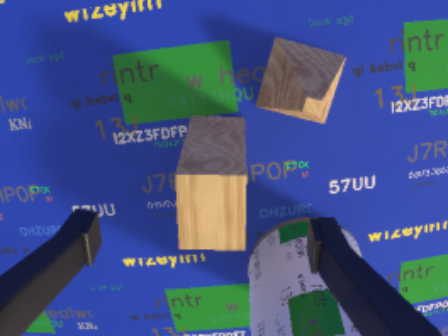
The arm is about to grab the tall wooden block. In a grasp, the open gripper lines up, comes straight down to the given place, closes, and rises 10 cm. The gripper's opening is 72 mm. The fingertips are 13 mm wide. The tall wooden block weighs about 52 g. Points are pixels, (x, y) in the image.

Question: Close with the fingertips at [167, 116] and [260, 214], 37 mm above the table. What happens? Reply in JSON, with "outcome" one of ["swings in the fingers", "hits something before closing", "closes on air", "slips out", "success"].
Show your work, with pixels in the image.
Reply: Way in: clear.
The fingers overlap it by 37 mm from their tips.
Width at the pads: 48 mm
Once gripped, the pads press on it head-on.
Weight: about 52 g
Center of mass: [215, 176], 3 mm horizontally from the middle of where it's gripped
The pads can hold that.
Answer: {"outcome": "success"}
